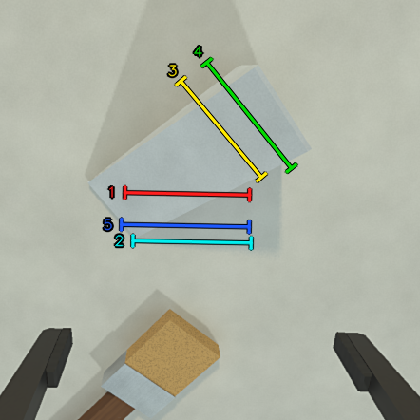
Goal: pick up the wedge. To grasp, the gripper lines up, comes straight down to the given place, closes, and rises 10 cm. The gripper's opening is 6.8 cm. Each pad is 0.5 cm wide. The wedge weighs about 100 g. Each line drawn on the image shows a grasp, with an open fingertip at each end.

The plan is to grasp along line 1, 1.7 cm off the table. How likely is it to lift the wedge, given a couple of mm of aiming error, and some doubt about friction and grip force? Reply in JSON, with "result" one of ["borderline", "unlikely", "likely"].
{"result": "unlikely"}
